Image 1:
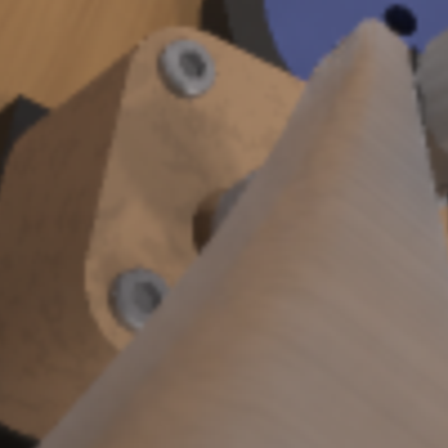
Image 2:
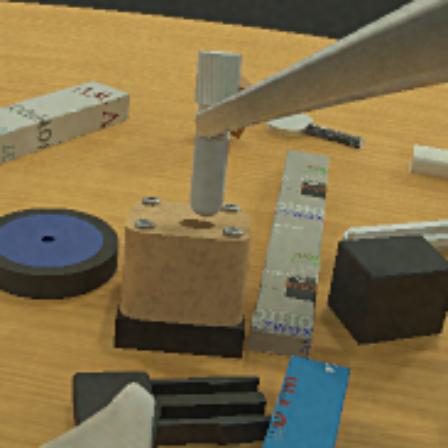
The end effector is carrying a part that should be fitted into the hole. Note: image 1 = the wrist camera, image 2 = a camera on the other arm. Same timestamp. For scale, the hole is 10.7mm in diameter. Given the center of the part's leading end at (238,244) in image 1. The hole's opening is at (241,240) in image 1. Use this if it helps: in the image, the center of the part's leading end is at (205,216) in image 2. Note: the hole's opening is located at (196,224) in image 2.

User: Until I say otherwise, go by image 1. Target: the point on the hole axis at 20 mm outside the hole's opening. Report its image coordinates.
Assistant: (372,164)

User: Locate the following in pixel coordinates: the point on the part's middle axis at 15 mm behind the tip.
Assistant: (337,187)

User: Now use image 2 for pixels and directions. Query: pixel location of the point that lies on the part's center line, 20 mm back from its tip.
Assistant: (211,148)

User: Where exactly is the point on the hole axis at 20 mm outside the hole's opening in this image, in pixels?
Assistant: (202,156)

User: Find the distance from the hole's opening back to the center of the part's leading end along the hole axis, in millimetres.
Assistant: 2.9

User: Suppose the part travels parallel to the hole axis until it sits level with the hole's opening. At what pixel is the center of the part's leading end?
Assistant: (204,226)

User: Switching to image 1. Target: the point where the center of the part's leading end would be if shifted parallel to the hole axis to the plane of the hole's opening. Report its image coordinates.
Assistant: (220,254)

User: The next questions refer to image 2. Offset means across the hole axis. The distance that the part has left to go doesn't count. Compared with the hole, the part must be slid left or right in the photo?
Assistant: Left

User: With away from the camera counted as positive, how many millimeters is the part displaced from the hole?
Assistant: -1.9 mm

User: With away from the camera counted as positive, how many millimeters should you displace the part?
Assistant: 1.9 mm

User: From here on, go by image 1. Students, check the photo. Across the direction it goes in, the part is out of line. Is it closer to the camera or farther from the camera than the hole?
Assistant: Closer
